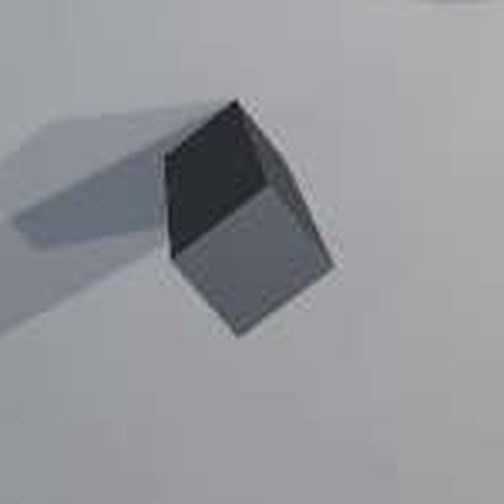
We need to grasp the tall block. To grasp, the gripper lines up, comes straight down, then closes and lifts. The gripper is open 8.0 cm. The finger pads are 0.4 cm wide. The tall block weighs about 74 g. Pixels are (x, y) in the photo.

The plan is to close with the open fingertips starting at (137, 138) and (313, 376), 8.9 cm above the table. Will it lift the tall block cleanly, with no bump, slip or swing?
Yes
